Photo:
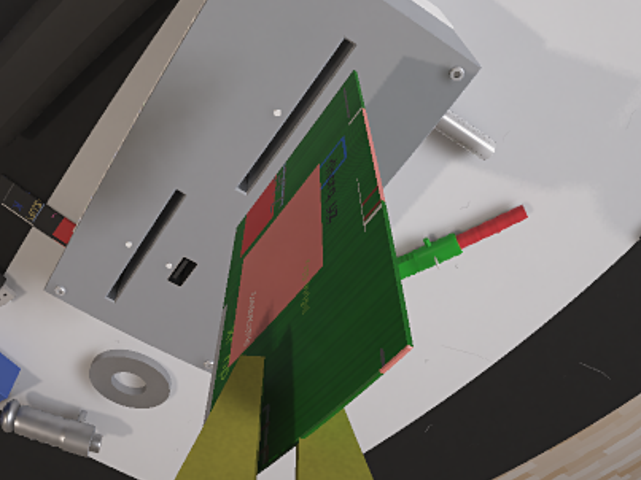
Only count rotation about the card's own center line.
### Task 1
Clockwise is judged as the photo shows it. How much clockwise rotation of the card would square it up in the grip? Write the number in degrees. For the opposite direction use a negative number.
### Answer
-31
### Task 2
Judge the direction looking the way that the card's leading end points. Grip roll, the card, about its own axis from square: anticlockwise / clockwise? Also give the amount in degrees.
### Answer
31° clockwise
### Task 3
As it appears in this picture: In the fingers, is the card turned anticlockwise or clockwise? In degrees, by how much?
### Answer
31° clockwise
